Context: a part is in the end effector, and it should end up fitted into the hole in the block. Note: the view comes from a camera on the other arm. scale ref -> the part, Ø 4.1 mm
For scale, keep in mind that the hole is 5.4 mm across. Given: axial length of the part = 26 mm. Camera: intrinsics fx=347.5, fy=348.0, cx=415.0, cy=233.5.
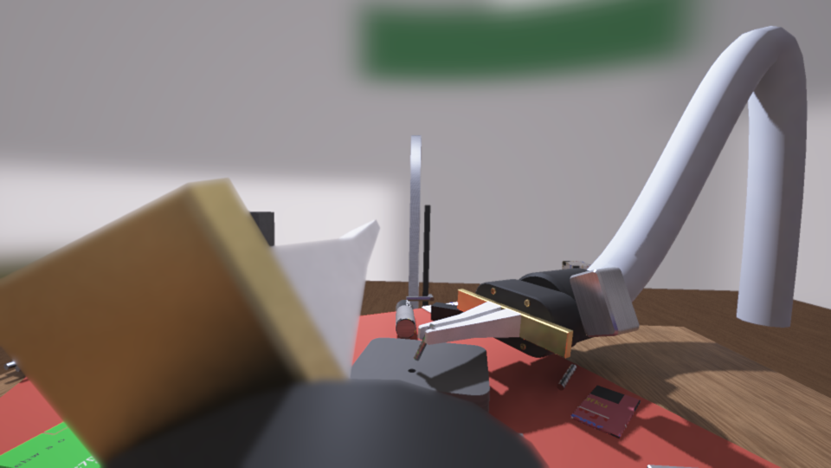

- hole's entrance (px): (411, 370)
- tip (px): (416, 358)
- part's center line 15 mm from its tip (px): (425, 339)
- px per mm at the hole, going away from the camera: 0.7
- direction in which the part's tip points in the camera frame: [-0.41, 0.90, 0.15]
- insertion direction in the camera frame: [-0.02, 1.00, 0.09]
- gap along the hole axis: 7 mm
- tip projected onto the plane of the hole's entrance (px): (416, 369)

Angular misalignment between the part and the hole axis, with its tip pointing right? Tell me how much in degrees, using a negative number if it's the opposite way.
-23

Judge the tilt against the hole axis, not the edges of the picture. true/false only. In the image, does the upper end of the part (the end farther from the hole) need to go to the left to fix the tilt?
true

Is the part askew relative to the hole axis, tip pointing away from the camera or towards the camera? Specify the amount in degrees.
4 degrees away
